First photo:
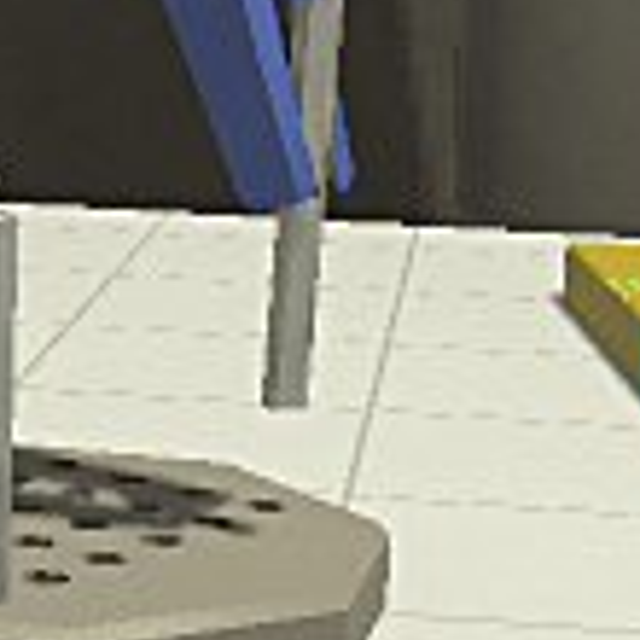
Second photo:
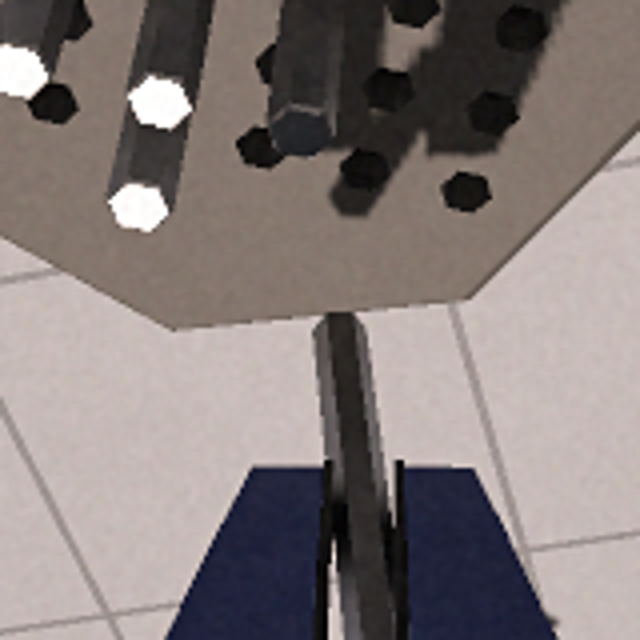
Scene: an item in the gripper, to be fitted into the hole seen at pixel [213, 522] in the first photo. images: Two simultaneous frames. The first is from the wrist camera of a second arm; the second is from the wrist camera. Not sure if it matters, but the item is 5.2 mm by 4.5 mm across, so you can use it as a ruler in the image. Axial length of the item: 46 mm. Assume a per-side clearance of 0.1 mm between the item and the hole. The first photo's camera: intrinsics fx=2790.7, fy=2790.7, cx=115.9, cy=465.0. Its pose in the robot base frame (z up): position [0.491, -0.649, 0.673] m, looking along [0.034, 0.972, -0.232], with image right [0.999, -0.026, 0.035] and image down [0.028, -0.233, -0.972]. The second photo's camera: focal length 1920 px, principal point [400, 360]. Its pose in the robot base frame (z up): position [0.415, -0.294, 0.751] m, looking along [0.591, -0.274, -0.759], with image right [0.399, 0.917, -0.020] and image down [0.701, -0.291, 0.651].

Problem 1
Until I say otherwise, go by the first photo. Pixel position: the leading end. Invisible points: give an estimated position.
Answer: [283, 409]

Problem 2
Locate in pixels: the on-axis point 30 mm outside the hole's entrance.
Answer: [225, 260]

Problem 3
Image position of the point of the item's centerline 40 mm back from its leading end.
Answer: [315, 43]

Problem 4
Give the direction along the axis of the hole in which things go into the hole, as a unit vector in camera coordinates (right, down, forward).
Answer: [-0.03, 0.97, 0.23]

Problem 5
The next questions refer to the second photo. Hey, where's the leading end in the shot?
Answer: [339, 328]

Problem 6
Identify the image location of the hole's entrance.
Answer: [365, 170]

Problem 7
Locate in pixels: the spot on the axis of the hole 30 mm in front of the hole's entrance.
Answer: [353, 367]

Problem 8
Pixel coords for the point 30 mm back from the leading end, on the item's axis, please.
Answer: [365, 552]

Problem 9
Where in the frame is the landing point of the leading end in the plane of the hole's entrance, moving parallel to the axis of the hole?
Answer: [345, 237]

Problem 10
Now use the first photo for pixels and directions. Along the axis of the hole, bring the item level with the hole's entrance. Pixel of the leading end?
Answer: [277, 536]

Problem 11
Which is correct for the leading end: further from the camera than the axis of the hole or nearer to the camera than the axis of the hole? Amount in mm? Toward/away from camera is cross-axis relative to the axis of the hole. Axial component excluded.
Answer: nearer, 4.7 mm

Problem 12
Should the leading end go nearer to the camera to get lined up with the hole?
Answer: no

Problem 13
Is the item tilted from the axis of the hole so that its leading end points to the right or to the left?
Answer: left

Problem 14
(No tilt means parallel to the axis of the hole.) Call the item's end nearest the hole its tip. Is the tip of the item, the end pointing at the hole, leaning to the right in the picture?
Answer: No

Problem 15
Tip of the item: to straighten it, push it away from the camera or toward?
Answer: Away

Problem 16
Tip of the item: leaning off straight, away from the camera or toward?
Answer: Toward

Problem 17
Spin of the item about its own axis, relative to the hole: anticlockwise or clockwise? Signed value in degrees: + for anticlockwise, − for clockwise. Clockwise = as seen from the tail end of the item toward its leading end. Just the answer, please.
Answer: 13

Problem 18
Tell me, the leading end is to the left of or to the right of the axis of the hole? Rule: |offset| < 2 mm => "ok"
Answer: right

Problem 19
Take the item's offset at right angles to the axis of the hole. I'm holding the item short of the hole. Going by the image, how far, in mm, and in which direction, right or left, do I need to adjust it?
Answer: 7.2 mm, left
